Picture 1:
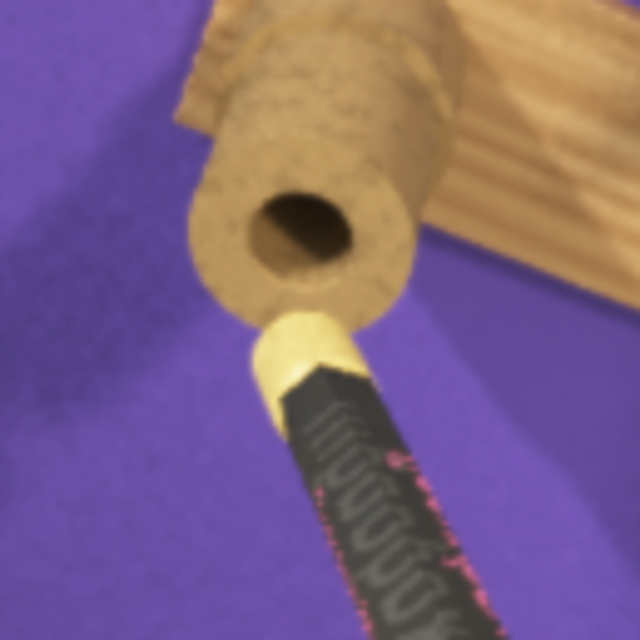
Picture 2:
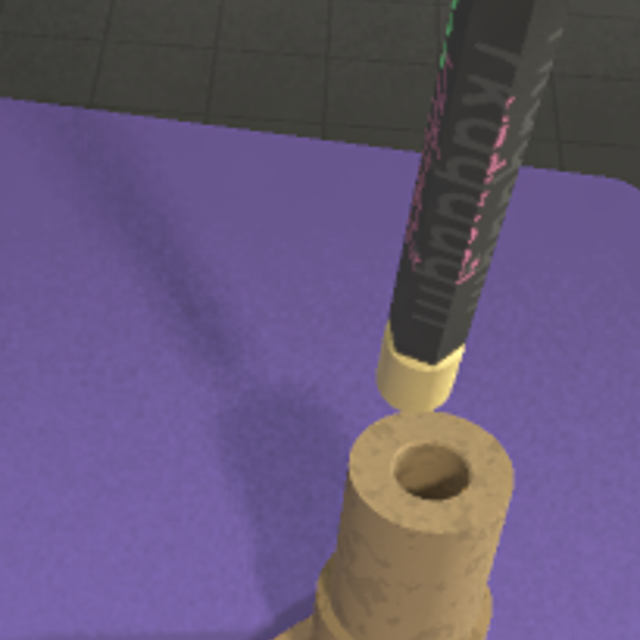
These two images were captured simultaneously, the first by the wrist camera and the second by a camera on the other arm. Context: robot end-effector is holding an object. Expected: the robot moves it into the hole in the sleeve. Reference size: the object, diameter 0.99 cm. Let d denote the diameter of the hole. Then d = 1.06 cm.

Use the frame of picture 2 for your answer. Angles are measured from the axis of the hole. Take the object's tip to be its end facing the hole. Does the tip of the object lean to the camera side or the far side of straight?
It leans to the far side, by 18.6°.

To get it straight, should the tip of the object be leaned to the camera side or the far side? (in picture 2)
Lean it 18.6° to the camera side.

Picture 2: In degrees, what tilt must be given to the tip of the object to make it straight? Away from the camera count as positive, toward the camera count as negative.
-18.6°

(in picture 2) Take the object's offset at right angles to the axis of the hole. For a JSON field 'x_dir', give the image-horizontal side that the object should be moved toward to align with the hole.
right

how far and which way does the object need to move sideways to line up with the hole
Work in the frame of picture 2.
4.6 mm right
